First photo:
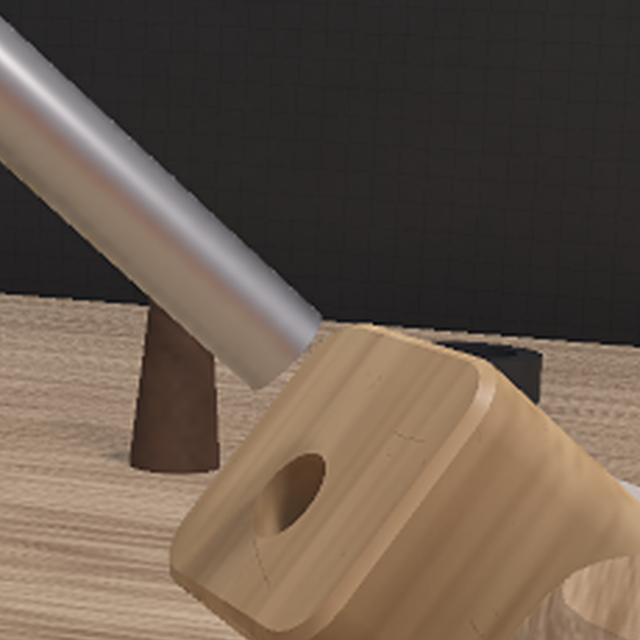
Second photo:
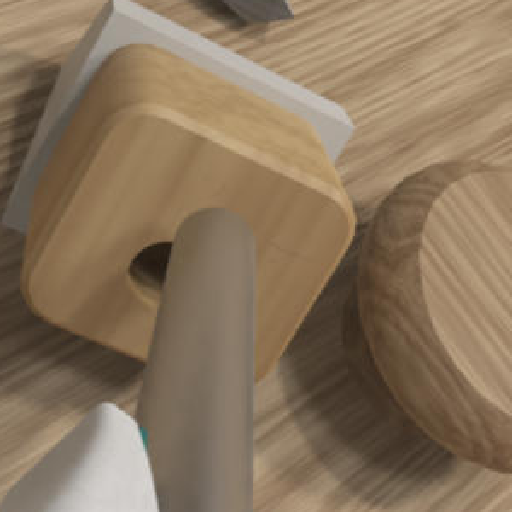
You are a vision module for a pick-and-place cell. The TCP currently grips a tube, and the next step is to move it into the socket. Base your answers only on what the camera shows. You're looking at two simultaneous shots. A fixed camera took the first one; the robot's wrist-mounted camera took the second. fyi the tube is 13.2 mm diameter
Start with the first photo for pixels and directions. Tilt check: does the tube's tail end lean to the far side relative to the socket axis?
Yes

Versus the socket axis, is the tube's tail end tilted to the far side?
Yes

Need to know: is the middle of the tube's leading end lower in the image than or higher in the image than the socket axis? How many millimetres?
14.0 mm higher

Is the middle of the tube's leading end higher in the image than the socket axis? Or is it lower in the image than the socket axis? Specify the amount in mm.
14.0 mm higher

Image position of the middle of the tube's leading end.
(286, 352)

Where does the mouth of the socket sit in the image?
(287, 495)

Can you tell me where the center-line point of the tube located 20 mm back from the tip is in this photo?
(173, 248)

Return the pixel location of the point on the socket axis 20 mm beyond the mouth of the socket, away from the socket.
(179, 404)

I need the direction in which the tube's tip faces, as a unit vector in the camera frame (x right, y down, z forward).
[0.71, 0.66, 0.24]

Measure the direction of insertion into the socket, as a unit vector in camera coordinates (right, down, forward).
[0.67, 0.61, 0.42]

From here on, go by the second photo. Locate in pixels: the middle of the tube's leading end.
(214, 247)

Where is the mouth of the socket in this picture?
(166, 277)

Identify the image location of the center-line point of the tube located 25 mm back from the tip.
(206, 311)

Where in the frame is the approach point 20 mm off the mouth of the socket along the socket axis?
(172, 340)

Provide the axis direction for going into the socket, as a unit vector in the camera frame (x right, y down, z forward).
[-0.11, -0.31, 0.95]

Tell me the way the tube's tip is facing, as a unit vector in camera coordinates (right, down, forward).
[0.03, -0.18, 0.98]

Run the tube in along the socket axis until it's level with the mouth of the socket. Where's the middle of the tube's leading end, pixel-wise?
(207, 211)

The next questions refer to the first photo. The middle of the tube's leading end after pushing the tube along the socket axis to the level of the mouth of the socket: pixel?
(353, 410)

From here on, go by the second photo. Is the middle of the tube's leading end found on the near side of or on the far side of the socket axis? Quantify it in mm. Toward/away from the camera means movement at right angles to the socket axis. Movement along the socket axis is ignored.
11.2 mm to the near side
